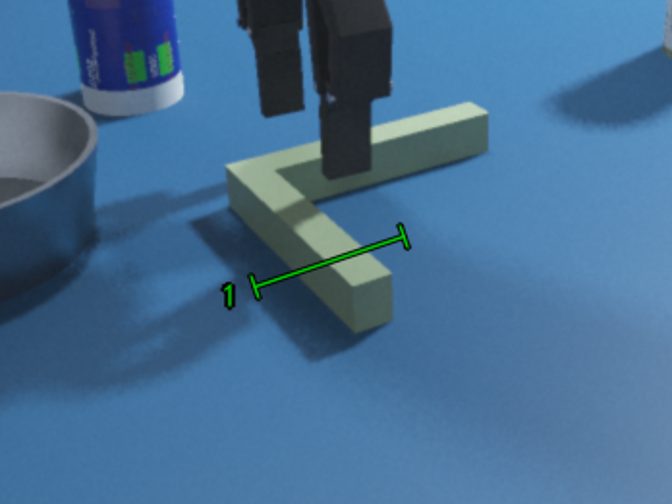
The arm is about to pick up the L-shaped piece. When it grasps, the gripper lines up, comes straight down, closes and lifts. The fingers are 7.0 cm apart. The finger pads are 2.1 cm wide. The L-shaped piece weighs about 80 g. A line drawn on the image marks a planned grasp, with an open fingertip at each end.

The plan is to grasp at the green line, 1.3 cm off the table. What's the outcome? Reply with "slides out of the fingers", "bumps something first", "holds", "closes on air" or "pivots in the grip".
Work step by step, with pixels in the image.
Open fingertips: [254, 286] and [403, 236]
Way in: clear.
The fingers overlap it by 0.9 cm from their tips.
Width at the pads: 1.7 cm
Once gripped, the pads press on it head-on.
Weight: about 80 g
Center of mass: [342, 192], 6.4 cm horizontally from the middle of where it's gripped
The pads can hold that.
Answer: holds
